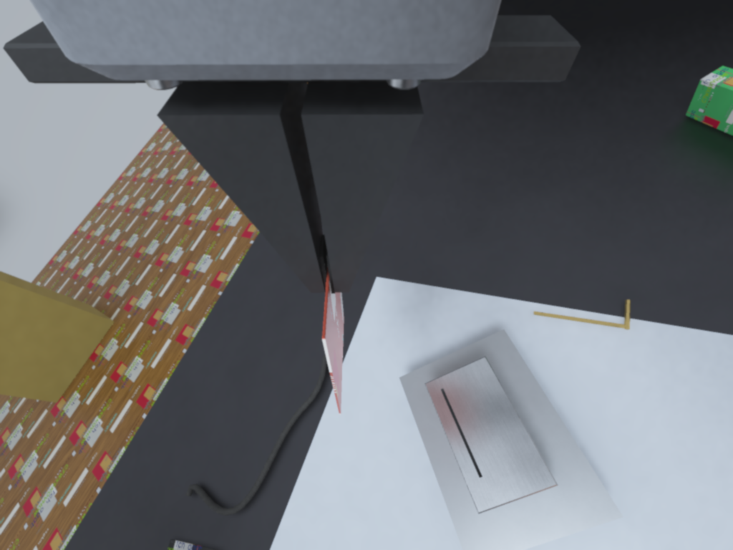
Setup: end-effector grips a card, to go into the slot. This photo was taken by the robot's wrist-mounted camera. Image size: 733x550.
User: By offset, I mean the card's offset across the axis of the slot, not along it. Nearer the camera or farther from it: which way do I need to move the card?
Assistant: Nearer the camera.
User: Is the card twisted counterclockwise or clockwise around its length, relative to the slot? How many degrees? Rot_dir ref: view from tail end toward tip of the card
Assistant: 16 degrees clockwise
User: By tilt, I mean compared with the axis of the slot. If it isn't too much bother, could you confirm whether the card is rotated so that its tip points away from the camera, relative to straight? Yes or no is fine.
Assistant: Yes
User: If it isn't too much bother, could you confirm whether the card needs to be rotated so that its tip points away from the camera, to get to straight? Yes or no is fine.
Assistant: No
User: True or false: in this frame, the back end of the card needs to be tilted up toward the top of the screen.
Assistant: False
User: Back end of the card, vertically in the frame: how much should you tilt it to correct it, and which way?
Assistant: 17°, down
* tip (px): (341, 361)
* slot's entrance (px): (459, 429)
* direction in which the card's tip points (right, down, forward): [0.00, 0.59, 0.80]
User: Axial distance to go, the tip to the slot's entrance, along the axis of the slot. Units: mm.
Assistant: Unclear from nearly end-on: probably 69 to 94 mm. A look from the side would settle it.
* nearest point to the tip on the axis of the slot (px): (427, 410)
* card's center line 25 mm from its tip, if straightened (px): (318, 348)
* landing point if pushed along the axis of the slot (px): (392, 391)
